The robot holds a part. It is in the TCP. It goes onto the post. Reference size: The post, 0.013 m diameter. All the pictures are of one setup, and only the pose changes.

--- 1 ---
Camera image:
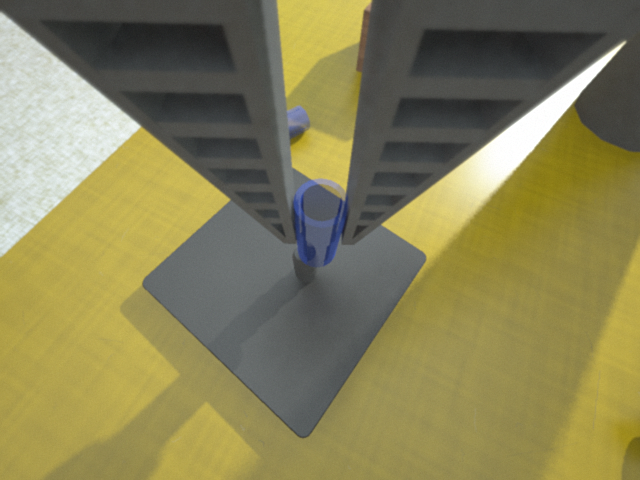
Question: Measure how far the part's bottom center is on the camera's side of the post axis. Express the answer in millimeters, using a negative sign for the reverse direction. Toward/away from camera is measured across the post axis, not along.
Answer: 0
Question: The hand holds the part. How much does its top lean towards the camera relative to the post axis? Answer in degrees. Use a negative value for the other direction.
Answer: 4
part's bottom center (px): [316, 249]

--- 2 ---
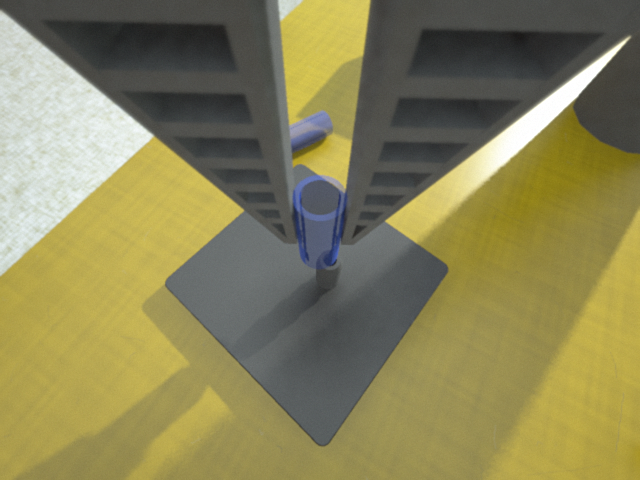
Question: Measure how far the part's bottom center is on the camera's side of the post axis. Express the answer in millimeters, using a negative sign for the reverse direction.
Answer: -2
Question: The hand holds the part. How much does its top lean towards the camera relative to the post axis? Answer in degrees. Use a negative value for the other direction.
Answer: 0
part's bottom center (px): [318, 251]

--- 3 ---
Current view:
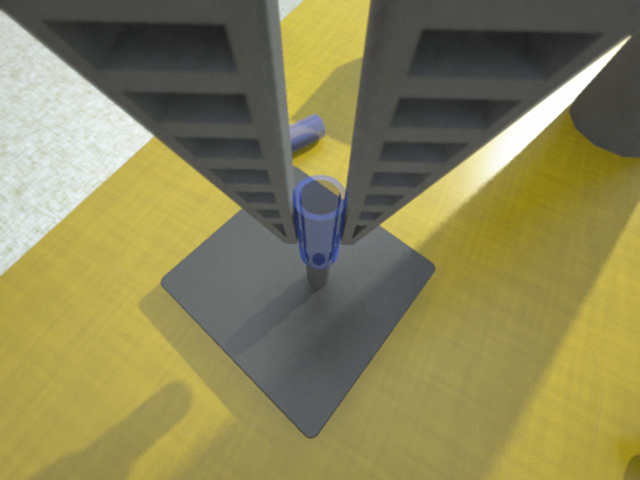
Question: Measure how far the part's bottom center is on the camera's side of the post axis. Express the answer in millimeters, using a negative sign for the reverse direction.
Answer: 0
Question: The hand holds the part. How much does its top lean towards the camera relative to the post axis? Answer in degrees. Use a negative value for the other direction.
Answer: 0
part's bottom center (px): [318, 251]

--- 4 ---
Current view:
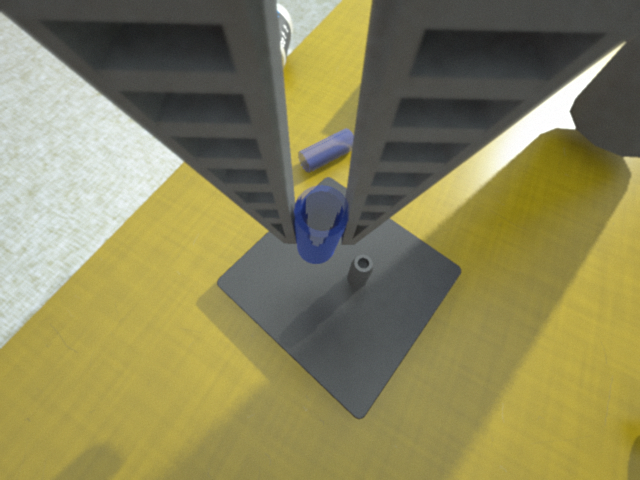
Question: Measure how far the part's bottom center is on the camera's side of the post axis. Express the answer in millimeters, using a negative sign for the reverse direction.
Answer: 8
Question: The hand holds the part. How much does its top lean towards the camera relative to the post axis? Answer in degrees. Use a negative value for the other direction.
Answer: 9
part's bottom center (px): [316, 245]

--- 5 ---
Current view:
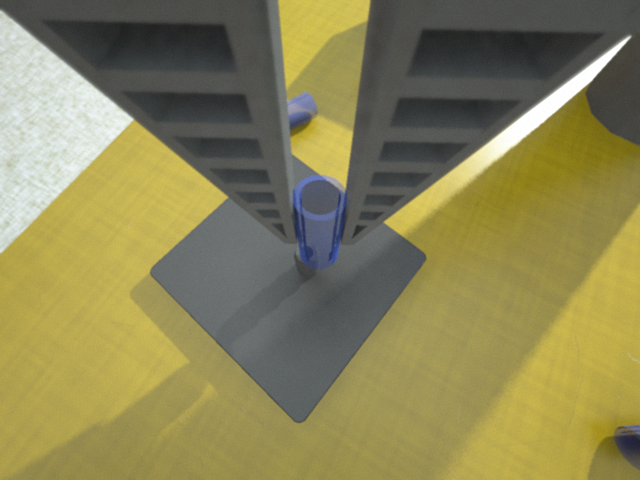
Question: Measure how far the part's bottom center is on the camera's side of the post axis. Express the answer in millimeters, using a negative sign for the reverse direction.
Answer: 2
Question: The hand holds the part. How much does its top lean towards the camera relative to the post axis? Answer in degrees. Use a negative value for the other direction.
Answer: -6
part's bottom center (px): [318, 251]

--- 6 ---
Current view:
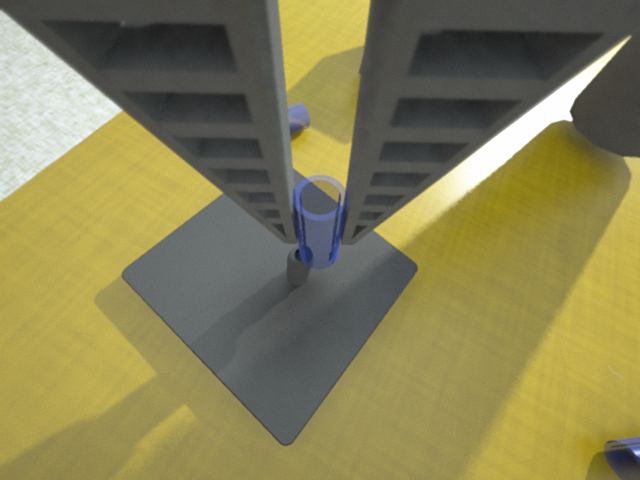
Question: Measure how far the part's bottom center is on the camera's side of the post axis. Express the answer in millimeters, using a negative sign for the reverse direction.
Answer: -3
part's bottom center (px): [318, 251]

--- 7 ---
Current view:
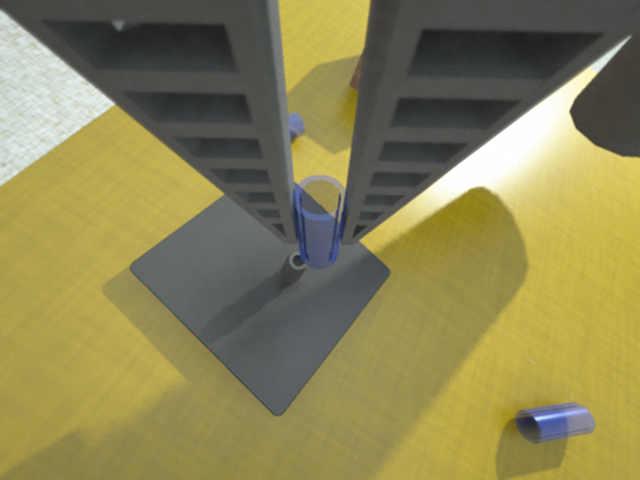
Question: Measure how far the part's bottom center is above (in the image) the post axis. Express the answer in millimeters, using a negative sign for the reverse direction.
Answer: -3
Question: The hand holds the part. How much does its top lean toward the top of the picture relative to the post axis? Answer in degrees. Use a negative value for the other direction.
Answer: 4
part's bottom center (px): [318, 251]

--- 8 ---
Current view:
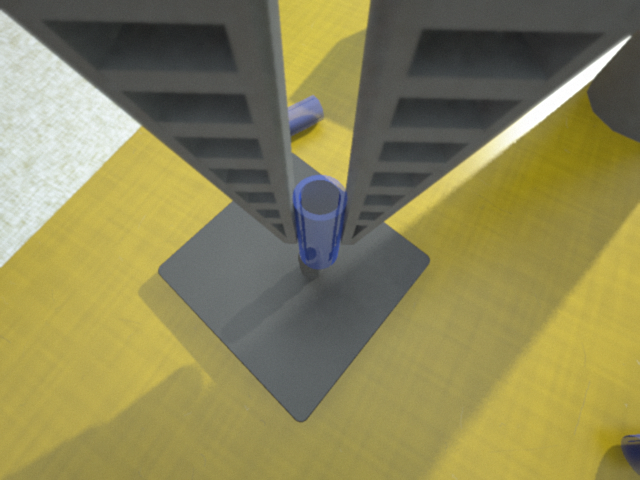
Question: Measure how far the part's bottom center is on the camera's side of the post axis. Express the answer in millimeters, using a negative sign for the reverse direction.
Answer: 2
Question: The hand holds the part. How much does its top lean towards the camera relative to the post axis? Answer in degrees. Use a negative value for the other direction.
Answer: -5
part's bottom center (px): [318, 251]
